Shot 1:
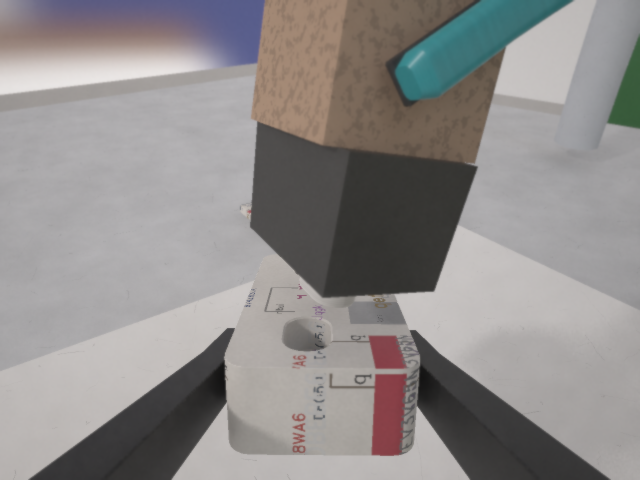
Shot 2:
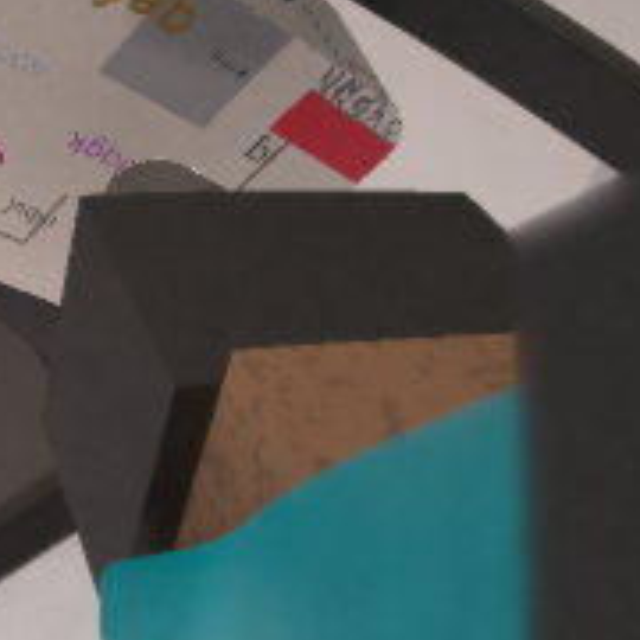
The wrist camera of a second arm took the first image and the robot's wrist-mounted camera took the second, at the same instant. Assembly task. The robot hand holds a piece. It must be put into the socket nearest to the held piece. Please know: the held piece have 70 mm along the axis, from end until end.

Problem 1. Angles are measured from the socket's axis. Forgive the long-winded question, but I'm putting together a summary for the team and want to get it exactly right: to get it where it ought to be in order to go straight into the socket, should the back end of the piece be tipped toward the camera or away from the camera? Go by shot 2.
Away
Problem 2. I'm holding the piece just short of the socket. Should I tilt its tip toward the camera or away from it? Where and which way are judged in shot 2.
Toward the camera.
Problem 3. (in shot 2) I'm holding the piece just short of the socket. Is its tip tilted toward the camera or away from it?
Away from the camera.
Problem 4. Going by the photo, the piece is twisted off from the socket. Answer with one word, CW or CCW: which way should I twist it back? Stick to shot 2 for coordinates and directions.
CW
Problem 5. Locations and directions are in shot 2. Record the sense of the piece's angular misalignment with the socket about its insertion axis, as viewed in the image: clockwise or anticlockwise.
anticlockwise
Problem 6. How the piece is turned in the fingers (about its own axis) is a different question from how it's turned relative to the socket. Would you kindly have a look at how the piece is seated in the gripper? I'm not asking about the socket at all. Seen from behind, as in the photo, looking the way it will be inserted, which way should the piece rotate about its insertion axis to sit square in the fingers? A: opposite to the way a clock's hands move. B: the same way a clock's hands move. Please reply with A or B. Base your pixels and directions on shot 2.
B
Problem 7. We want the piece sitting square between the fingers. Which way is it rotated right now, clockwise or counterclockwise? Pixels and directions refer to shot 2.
Right now it's rotated counterclockwise, by 2°.
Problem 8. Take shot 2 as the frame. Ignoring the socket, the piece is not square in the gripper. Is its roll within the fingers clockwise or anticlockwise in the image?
Anticlockwise
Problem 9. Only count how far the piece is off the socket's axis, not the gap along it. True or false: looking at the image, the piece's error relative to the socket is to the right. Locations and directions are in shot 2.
True
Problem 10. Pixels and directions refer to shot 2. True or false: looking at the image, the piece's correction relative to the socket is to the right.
False
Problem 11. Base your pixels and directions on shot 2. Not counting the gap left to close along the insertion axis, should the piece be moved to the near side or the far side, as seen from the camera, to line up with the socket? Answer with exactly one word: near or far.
far
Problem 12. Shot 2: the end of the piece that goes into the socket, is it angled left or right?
left
